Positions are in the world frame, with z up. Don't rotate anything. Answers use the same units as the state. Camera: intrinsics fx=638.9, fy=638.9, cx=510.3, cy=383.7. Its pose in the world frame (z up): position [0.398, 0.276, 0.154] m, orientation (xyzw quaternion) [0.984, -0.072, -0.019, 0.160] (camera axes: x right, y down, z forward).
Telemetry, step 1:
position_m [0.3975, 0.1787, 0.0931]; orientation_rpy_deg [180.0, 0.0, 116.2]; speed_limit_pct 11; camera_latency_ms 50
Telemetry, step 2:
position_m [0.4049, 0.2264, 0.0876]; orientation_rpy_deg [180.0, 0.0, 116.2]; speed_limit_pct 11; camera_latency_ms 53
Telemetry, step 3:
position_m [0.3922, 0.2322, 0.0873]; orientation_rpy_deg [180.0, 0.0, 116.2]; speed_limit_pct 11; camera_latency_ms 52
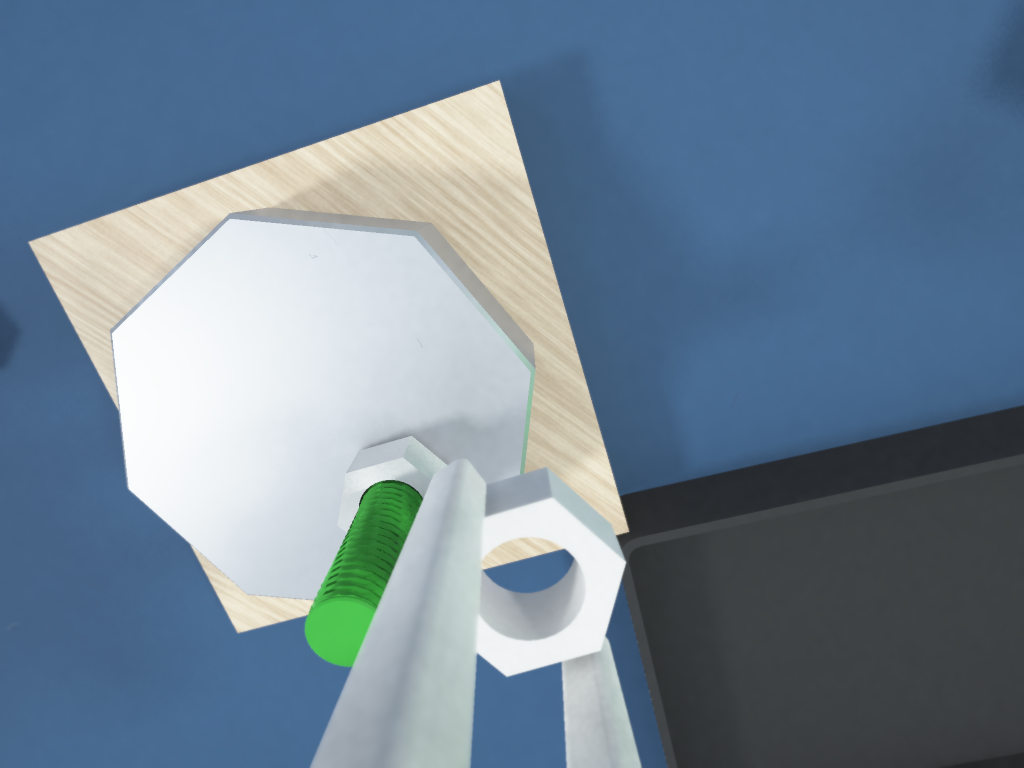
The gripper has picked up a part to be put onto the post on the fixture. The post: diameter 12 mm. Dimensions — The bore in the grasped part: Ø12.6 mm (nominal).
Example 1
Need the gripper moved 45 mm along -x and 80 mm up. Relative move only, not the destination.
[-0.0450, 0.0000, 0.0800]
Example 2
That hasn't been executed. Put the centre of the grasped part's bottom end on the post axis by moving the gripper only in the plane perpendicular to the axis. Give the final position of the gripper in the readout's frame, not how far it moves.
[0.3660, 0.2212, 0.0873]
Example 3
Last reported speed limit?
11%
